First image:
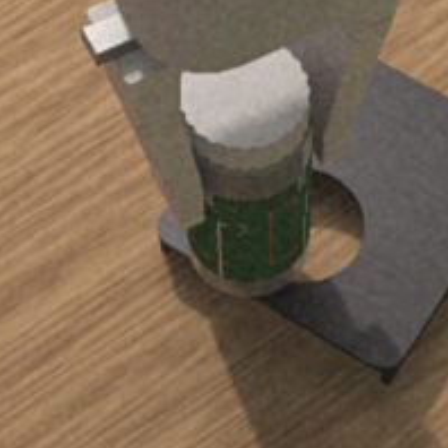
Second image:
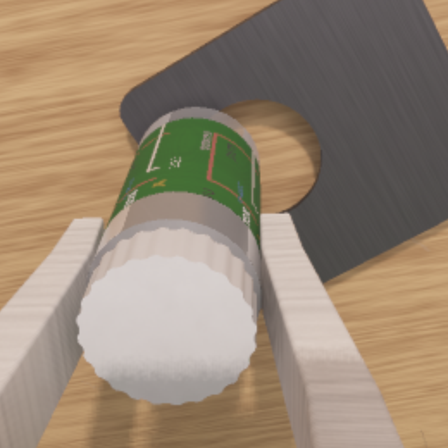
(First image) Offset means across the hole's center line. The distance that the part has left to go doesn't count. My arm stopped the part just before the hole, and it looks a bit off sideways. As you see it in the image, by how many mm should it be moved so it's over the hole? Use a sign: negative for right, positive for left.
-16 mm
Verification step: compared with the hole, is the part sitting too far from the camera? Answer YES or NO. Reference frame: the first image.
NO
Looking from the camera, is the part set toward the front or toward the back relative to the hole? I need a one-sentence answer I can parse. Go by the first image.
It is set toward the front.
